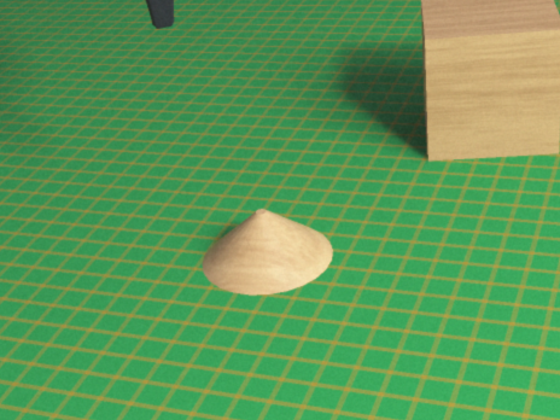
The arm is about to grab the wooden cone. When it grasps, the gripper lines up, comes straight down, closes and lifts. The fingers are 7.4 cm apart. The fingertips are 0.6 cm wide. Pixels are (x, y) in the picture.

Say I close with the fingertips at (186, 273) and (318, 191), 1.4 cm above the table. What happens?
It slips out of the fingers as they lift.
